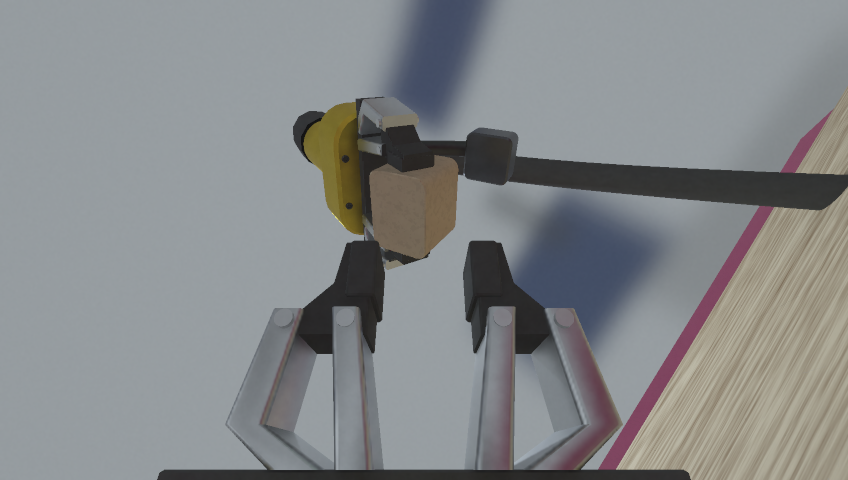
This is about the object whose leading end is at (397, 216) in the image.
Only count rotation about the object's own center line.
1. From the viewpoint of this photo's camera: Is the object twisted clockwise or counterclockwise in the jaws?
Counterclockwise
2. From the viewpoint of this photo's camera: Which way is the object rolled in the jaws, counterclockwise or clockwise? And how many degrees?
2° counterclockwise
